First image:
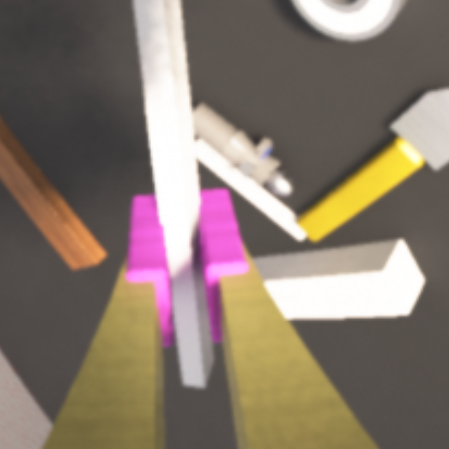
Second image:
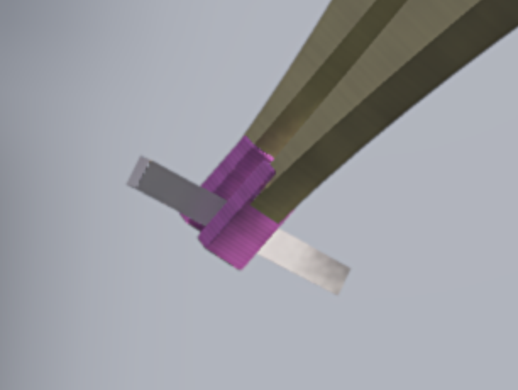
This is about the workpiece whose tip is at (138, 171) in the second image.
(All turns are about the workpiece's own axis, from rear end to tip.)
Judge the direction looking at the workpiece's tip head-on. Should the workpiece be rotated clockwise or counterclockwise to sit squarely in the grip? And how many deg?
clockwise, 18 deg
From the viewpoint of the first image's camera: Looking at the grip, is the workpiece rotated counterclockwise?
no
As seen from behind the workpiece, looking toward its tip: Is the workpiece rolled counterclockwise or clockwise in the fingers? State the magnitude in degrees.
clockwise, 18 deg
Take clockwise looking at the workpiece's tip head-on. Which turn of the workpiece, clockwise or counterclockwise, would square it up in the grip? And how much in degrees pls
clockwise, 18 deg
